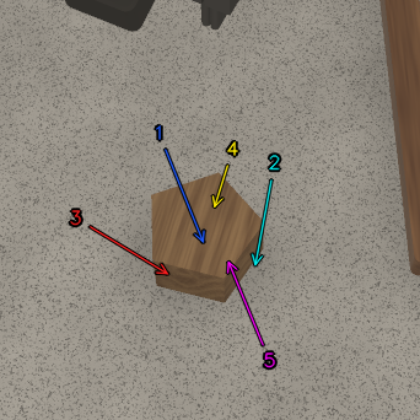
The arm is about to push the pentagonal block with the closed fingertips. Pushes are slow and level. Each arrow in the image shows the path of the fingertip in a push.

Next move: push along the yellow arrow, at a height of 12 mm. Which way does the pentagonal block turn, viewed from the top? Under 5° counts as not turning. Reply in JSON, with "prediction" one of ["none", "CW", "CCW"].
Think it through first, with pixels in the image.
The push goes from (227, 165) to (214, 206).
In the image, it goes mostly down.
The center of mass is at (203, 238). Projected to the push's height, it's at (203, 243).
The push's line passes through the center of mass.
Pushing down, through the center of mass, slides it with almost no turn.
Answer: {"prediction": "none"}
